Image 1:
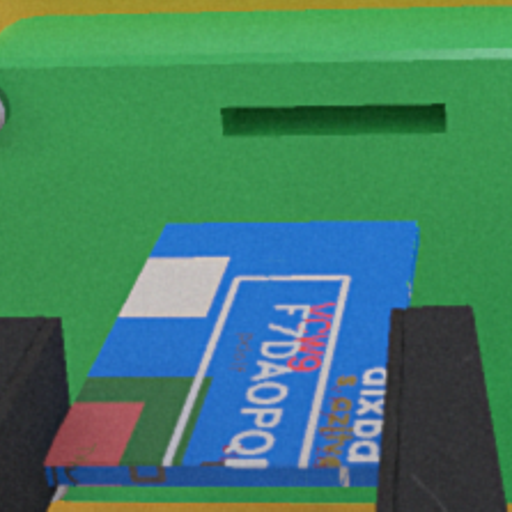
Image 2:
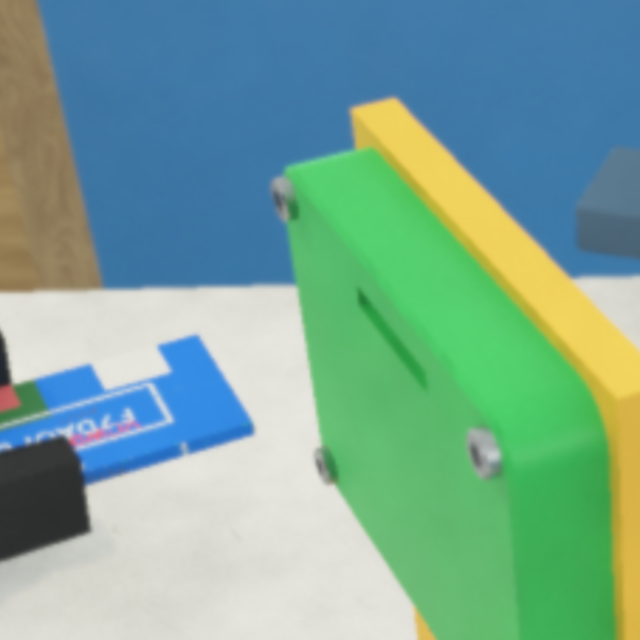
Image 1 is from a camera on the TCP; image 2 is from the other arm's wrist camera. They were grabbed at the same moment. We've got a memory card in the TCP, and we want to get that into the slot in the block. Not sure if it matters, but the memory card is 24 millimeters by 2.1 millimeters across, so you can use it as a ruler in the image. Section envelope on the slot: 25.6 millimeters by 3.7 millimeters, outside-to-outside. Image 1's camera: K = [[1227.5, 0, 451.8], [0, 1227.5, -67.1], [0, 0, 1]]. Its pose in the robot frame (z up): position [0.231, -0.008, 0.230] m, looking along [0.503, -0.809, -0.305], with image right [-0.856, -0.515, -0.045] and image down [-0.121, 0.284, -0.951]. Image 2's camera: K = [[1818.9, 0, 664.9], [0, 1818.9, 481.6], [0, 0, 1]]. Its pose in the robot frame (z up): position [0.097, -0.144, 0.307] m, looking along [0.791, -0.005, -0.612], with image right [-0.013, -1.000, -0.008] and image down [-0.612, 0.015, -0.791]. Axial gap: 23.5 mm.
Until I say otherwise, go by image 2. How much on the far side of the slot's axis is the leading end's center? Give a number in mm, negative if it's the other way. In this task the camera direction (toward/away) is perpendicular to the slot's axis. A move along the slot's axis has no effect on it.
0.2

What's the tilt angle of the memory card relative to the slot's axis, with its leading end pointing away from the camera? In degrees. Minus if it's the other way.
0

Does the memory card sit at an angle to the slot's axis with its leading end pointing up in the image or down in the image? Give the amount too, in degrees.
0°

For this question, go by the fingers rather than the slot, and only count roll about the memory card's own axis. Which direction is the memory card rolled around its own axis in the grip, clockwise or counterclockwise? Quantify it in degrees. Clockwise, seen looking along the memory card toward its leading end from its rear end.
1° counterclockwise

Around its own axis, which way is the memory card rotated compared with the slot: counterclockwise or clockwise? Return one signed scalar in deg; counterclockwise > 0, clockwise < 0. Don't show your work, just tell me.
0

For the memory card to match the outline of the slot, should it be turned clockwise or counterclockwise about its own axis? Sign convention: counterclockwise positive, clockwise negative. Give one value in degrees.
0
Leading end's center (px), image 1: (292, 230)
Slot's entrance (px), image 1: (333, 120)
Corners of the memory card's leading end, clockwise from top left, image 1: (167, 222), (418, 219), (419, 239), (169, 241)
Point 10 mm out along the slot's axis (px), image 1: (319, 163)
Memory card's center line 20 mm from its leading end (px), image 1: (247, 366)
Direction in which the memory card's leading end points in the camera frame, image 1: [0.05, -0.31, 0.95]
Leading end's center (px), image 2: (226, 382)
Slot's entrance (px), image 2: (391, 337)
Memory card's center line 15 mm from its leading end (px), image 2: (115, 414)
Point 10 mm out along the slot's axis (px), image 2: (322, 357)
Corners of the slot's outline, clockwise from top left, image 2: (356, 284), (425, 372), (427, 394), (359, 306)
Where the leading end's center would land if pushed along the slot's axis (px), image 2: (389, 335)
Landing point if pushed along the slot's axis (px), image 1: (329, 119)

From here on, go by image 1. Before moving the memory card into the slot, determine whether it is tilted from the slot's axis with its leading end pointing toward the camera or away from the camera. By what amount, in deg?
0°

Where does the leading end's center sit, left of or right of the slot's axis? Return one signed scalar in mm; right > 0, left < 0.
-0.4
